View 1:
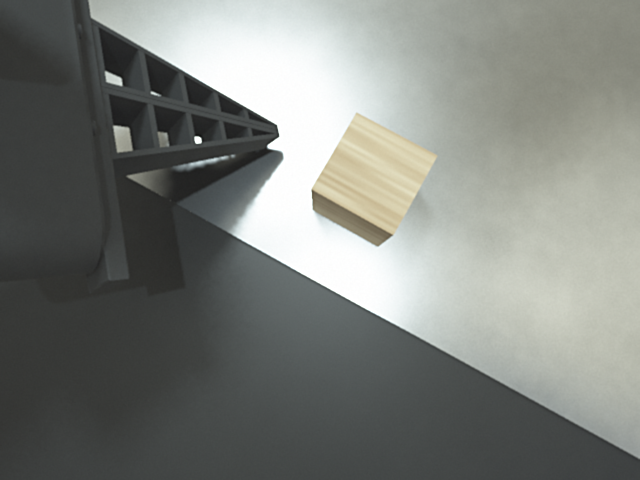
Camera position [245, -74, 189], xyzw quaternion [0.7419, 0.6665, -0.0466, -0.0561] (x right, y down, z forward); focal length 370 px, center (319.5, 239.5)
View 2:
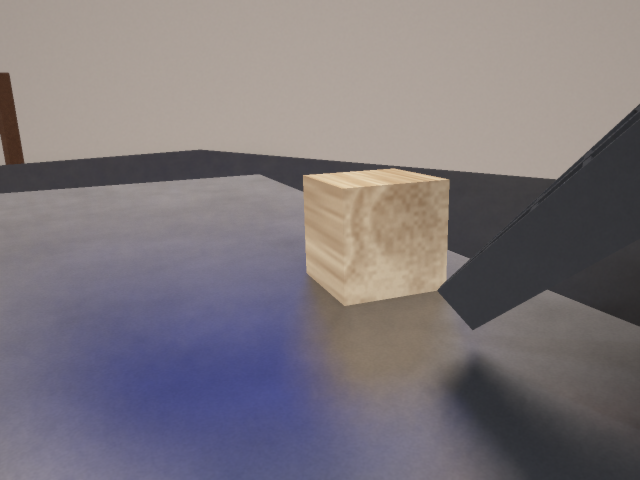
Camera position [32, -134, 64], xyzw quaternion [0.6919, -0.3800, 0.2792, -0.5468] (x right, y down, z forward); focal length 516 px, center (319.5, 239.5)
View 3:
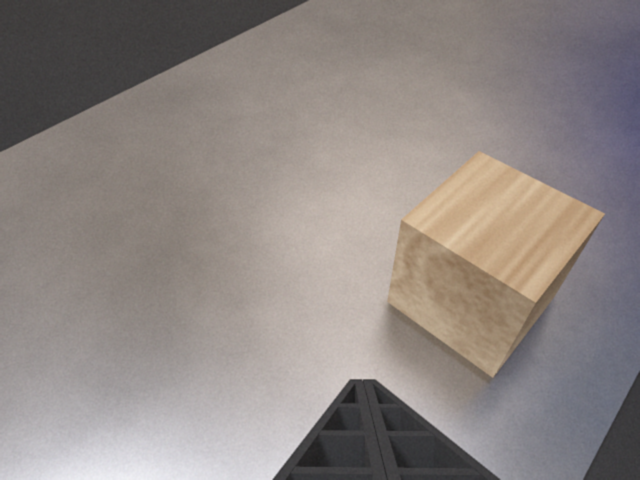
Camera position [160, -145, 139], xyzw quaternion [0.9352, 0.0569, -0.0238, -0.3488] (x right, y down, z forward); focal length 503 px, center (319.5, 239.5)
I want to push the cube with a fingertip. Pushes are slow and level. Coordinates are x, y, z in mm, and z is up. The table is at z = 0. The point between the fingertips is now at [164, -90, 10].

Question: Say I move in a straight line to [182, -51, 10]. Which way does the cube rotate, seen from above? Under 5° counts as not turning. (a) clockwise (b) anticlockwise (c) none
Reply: a
